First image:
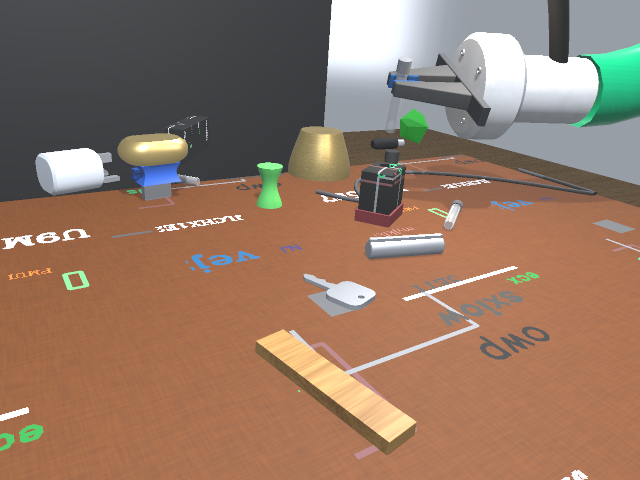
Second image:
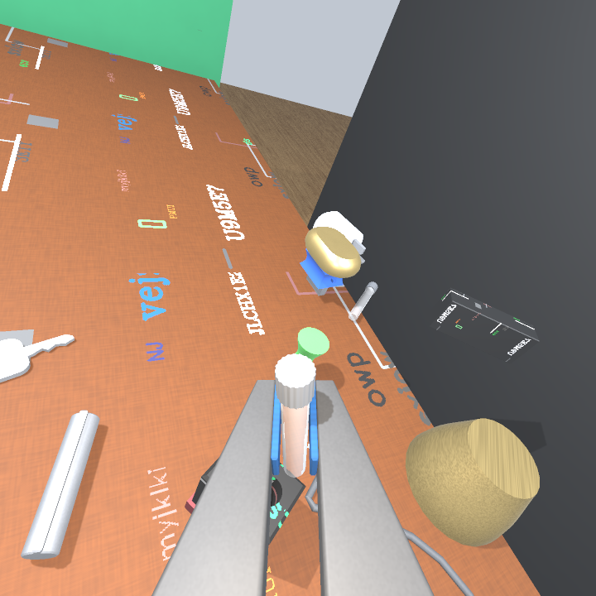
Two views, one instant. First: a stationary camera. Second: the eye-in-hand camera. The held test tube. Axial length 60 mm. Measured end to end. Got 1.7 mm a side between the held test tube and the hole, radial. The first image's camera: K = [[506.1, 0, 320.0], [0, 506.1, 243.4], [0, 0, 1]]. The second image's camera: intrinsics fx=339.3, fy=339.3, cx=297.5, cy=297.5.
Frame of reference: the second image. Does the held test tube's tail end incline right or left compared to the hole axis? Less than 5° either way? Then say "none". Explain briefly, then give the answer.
Leading end at (294, 466)
50 mm back along its center line: (295, 391)
If it were straight, that would be at (353, 398)
The difference has a component of 55.4 px left
At about 3.55 px/mm, that's 55.4 / 3.55 = 15.6 mm
Its tail end leans asin(15.6 / 50) = 18° that way, so its leading end points right
=> Left
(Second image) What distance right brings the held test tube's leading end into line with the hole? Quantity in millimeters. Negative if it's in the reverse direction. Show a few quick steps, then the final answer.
Leading end at (294, 466), hole at (269, 490)
Gap along the axis ≈ 28.0 mm
Pushed straight in, it lands at (273, 491)
Its miss has a component of 4.3 px right
Scale that way ≈ 2.32 px/mm
Offset = 4.3 / 2.32 = 1.9 mm
=> -1.9
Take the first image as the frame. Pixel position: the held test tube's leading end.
(389, 131)
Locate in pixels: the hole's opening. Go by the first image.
(386, 165)
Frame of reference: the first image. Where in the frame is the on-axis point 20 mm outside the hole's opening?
(389, 141)
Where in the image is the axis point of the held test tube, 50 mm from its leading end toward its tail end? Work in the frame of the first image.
(402, 72)
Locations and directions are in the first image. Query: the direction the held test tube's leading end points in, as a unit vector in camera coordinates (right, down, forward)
[-0.11, 0.75, 0.65]
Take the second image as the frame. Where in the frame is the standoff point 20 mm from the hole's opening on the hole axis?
(283, 474)
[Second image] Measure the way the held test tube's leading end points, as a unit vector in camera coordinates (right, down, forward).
[-0.01, 0.73, 0.68]
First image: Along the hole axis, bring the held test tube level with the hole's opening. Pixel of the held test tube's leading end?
(385, 164)
